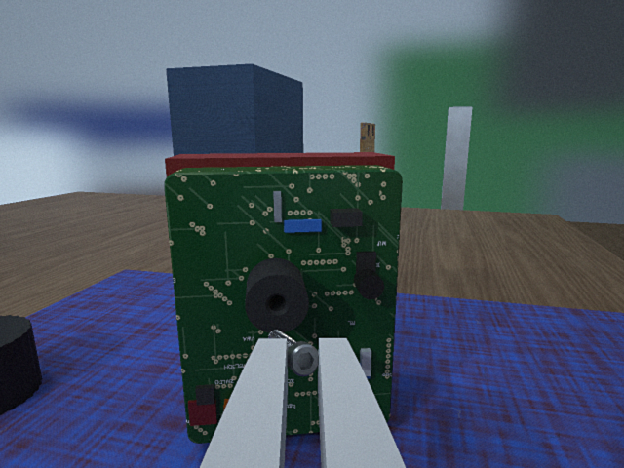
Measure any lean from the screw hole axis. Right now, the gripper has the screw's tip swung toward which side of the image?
Left
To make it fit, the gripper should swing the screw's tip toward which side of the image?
Right
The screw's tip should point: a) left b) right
b
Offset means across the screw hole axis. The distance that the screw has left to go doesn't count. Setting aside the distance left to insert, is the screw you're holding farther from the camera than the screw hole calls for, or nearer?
Farther
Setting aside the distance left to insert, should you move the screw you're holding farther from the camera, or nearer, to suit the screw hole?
Nearer
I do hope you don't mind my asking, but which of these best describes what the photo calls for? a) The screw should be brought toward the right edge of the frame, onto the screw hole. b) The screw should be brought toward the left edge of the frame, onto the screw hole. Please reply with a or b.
a
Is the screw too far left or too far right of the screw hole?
left
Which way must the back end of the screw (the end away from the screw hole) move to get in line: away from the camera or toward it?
Away from the camera
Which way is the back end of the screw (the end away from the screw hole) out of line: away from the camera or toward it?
Toward it
